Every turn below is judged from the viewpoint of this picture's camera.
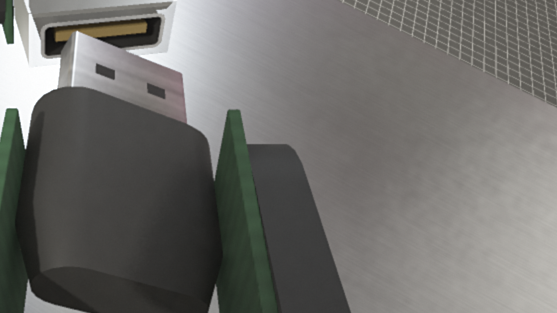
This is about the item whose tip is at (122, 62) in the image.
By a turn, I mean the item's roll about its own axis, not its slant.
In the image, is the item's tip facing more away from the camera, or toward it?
away
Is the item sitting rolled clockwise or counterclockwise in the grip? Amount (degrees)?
28° clockwise
